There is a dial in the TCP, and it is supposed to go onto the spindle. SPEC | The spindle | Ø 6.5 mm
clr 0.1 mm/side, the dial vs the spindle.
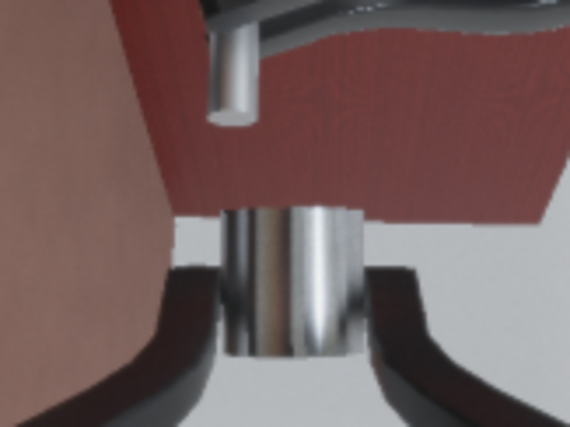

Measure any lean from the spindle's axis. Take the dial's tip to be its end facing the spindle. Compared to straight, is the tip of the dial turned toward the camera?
Yes
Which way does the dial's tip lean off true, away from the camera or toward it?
Toward
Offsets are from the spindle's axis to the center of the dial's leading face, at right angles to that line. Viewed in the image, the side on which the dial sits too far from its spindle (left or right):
Right
